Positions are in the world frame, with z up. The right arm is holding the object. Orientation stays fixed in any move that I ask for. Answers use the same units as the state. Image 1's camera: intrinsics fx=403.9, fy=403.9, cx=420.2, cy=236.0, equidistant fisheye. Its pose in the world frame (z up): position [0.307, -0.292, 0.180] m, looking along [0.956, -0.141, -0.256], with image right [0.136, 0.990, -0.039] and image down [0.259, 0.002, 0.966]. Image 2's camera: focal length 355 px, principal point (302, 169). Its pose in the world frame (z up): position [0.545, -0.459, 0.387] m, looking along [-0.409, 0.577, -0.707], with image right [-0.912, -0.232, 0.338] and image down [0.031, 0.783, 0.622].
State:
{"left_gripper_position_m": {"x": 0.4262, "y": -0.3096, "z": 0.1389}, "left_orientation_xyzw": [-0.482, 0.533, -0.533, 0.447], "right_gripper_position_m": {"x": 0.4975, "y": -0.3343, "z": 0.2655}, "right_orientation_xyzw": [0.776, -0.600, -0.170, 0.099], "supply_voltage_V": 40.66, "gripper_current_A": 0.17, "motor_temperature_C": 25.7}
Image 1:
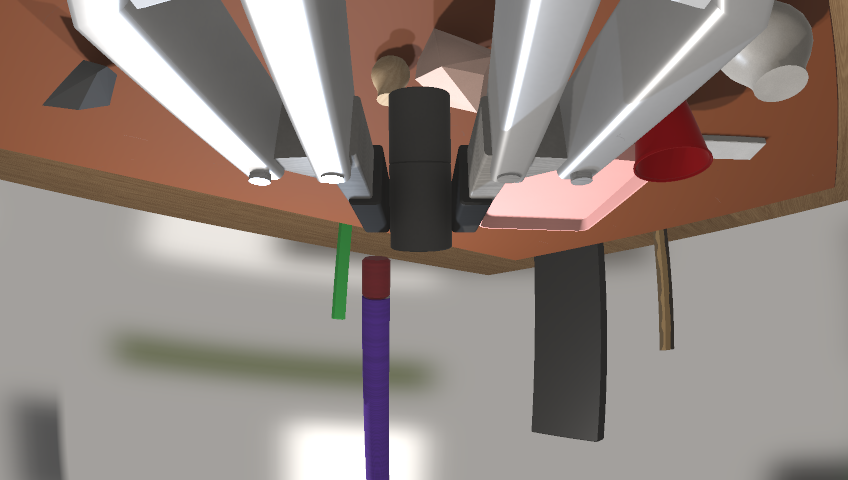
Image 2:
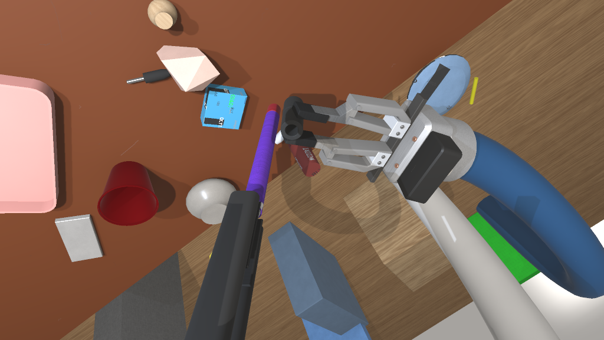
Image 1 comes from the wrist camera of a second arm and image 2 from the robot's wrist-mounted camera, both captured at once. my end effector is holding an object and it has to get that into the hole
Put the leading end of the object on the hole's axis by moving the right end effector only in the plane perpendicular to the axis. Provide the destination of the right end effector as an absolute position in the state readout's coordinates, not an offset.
{"x": 0.4805, "y": -0.3150, "z": 0.2721}

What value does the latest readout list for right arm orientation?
[0.776, -0.600, -0.170, 0.099]
